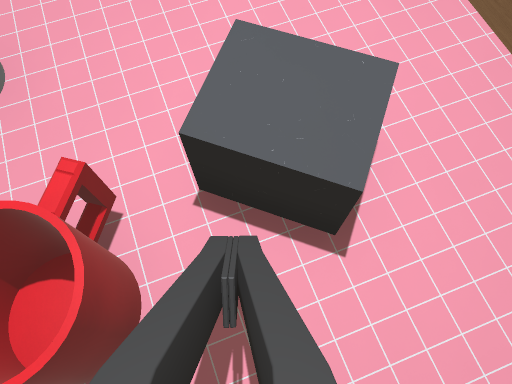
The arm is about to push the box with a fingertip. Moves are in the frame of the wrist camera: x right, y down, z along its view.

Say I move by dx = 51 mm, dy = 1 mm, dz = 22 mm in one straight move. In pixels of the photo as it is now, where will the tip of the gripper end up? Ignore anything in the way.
(343, 251)

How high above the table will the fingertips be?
37 mm

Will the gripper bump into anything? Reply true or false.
false
